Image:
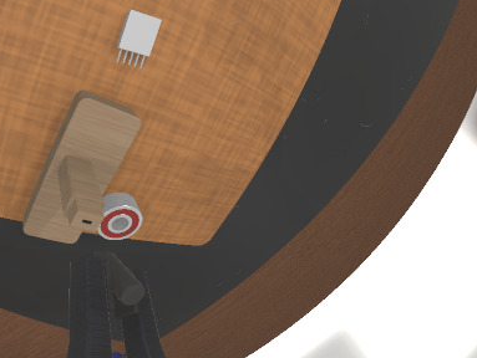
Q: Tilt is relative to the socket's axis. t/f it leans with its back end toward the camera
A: true
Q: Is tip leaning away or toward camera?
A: away
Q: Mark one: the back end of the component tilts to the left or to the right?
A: right
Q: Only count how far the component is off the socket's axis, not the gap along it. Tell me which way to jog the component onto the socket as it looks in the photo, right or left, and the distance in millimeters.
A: Left, 1 millimeter
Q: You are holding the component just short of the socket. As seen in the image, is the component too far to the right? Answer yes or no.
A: Yes
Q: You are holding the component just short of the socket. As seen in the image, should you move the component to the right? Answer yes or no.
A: No
